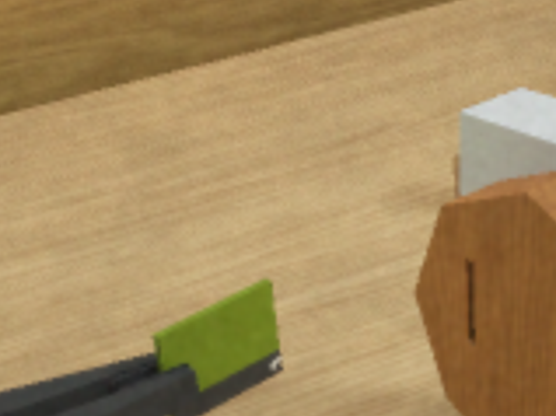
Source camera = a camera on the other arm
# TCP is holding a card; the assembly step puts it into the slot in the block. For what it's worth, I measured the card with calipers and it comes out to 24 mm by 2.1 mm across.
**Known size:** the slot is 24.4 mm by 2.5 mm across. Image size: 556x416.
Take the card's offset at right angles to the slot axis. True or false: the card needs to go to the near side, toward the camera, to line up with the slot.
False

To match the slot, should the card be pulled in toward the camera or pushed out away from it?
Pushed out

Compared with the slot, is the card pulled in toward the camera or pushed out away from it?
Pulled in

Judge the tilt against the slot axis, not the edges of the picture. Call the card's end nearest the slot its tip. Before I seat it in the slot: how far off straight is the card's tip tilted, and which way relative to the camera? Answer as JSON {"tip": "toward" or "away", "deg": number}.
{"tip": "away", "deg": 4}

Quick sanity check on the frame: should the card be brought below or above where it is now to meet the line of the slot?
Below

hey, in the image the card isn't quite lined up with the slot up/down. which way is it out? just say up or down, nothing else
up

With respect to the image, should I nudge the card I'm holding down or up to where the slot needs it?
down
